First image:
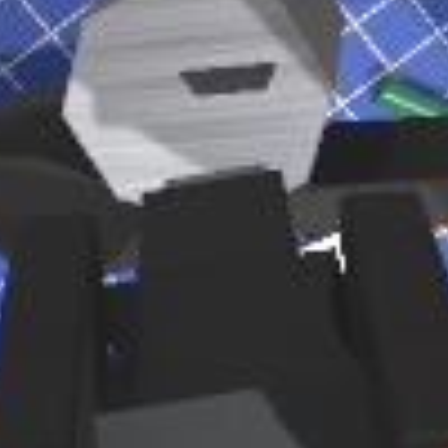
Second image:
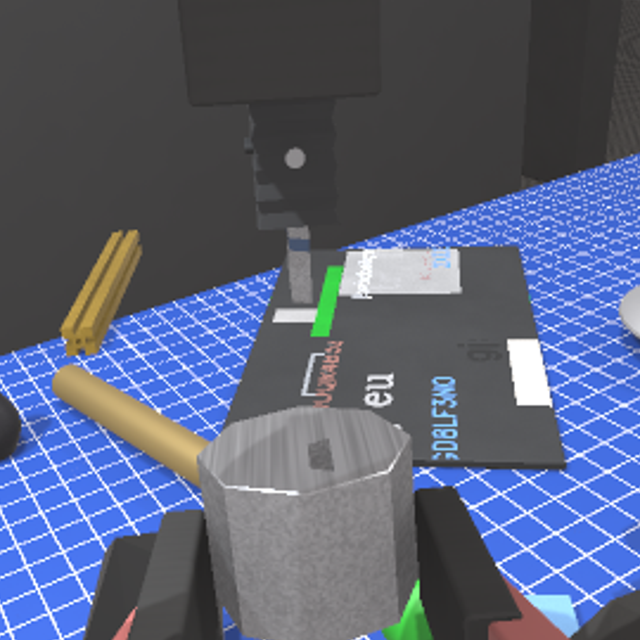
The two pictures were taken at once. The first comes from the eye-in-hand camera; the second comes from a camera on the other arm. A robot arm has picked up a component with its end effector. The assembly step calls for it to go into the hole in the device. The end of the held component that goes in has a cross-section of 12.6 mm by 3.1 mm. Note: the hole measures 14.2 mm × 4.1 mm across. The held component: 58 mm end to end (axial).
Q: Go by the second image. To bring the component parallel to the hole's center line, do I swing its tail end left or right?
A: Left

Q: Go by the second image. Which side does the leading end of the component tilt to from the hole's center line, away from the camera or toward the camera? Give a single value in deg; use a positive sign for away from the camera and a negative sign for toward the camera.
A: 9

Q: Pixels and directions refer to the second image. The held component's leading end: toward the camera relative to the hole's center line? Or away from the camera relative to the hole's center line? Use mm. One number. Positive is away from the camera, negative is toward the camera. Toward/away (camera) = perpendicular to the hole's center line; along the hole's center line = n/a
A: -2.0

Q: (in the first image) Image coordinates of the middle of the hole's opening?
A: (228, 80)

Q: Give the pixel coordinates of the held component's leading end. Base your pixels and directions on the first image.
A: (216, 182)

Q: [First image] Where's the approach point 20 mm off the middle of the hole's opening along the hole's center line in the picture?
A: (210, 139)

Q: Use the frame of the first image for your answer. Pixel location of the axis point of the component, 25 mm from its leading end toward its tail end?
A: (223, 274)

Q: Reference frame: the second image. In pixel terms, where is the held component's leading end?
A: (300, 290)

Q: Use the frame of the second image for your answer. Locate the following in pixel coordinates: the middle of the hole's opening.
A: (320, 455)

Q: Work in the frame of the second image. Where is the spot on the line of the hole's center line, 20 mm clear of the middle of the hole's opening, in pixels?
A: (310, 348)

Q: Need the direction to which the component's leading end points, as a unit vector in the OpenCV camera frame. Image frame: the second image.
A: [0.07, 0.88, 0.46]

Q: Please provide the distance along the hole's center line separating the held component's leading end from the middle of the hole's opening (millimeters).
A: 30.9

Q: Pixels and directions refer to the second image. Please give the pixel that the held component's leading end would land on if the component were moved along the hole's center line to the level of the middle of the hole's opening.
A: (316, 460)

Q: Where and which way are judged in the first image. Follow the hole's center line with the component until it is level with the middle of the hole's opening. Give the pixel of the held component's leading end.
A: (243, 84)

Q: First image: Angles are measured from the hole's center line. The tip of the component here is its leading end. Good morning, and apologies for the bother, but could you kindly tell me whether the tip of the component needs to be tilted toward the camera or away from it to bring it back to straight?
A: Toward

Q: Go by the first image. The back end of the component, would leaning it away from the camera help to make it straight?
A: Yes

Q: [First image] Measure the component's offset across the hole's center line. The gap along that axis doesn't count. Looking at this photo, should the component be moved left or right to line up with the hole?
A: It should be moved left.

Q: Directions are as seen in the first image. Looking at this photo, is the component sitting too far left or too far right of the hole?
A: It's sitting too far right.
